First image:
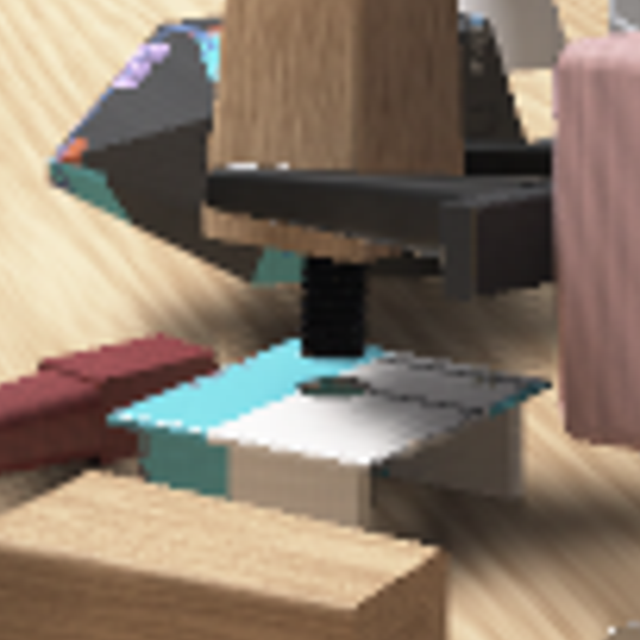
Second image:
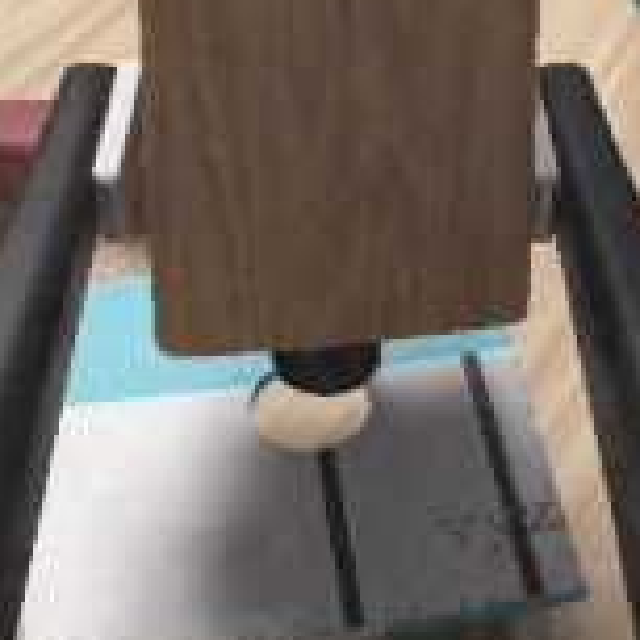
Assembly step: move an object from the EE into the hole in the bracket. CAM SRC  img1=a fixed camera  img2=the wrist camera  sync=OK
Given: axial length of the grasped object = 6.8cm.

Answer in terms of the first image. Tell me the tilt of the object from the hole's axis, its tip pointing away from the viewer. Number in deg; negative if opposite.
-3
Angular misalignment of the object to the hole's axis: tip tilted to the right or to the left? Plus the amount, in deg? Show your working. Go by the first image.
Tip at [332, 354]
50 mm back along its center line: [342, 7]
If it were straight, that would be at [323, 10]
The difference has a component of 18.4 px to the right
At about 7.25 px/mm, that's 18.4 / 7.25 = 2.5 mm
Its top leans asin(2.5 / 50) = 3° that way, so its tip points to the left
So: Left, 3°
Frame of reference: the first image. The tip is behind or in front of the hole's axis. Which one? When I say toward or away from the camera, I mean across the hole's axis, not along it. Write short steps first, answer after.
The first image: tip at [332, 354], hole at [334, 387]
The second image: tip at [325, 356], hole at [309, 402]
Let g be the gap along the axis, d the offset away from the first image's camera, and s the offset to the right in the first image
s ≈ -0.2 mm
In the first image it looks 4.7 mm out along the axis: 0.96 g + 0.29 d = 4.7
In the second image it looks 2.0 mm across the axis (right is positive): 0.8 d + 0.59 s = 2.0
Solving: g = 4.1 mm, d = 2.6 mm
So: Behind
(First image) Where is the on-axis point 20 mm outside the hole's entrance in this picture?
[330, 251]
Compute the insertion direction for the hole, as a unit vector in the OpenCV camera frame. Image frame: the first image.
[-0.02, 0.97, 0.25]
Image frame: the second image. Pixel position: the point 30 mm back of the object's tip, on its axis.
[323, 94]
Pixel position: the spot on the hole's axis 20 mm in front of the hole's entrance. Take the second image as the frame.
[287, 248]
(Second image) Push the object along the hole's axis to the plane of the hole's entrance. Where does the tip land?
[329, 385]
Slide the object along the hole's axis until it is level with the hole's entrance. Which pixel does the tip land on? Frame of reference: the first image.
[333, 382]
